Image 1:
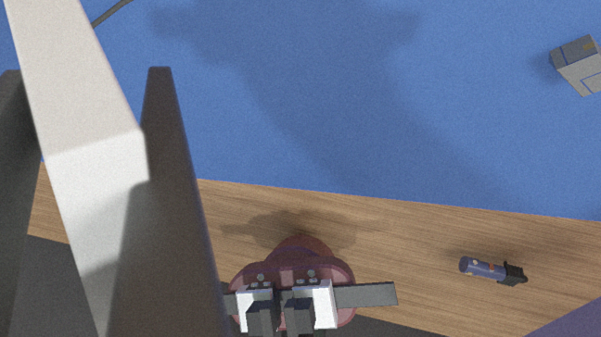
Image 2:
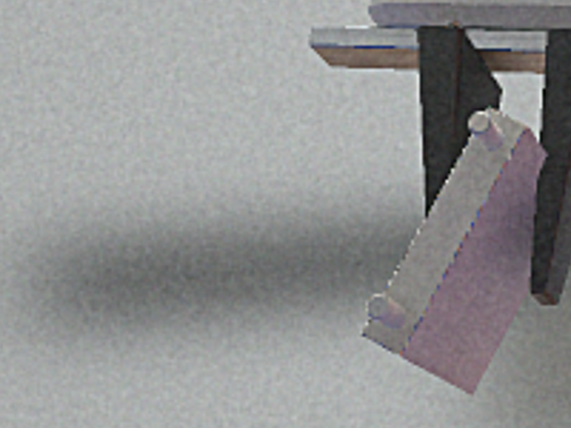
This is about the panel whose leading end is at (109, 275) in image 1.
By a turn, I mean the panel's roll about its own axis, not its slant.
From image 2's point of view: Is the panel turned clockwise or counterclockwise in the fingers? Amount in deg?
22.0° clockwise
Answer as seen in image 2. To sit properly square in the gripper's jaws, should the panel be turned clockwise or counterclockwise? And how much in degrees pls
22.0° counterclockwise
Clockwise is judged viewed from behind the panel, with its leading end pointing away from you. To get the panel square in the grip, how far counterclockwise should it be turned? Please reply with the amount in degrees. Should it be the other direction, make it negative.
-22.0
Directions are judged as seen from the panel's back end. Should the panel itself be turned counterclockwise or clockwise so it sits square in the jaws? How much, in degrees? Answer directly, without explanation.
22.0° clockwise
